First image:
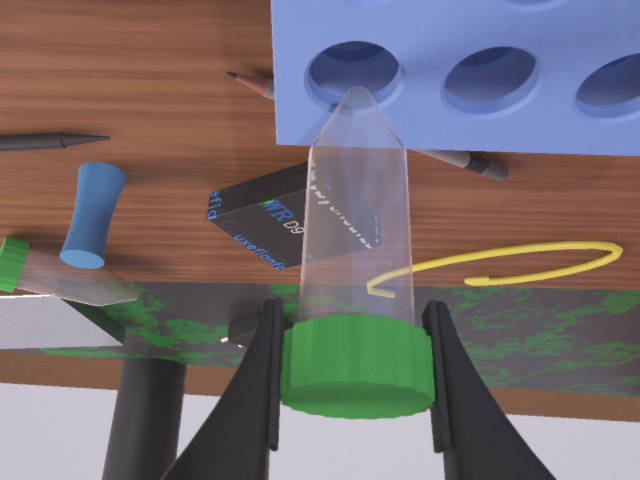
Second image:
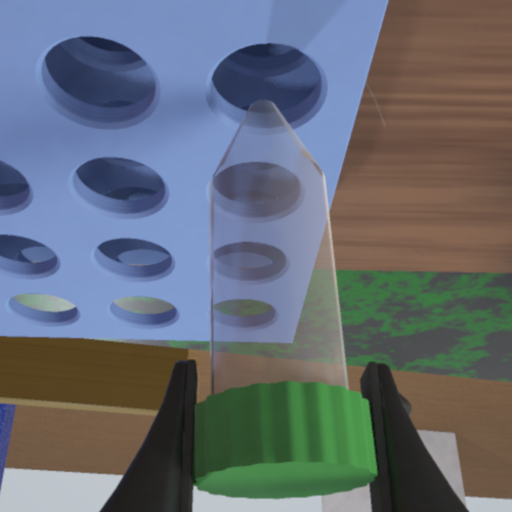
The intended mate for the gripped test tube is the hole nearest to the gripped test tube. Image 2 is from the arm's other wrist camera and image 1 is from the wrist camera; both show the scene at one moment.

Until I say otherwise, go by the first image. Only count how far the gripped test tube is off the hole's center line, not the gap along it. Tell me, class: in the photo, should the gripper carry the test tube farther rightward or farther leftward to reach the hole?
It should carry it farther leftward.

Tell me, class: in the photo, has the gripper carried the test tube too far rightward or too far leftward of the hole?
It has carried it too far rightward.

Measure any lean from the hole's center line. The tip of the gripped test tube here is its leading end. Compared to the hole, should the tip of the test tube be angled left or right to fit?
Left.
